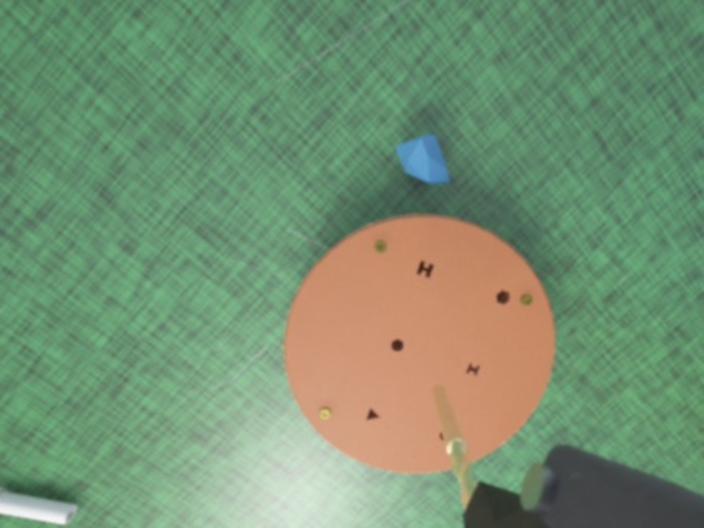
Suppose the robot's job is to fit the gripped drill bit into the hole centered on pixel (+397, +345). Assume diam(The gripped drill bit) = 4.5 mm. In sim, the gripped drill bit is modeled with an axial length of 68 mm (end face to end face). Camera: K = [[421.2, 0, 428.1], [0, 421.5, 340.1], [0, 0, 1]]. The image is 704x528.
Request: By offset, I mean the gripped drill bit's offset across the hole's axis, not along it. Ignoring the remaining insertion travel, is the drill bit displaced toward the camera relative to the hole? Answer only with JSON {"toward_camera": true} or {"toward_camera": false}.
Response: {"toward_camera": false}
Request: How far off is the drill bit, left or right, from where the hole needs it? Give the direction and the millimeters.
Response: 9.6 mm right
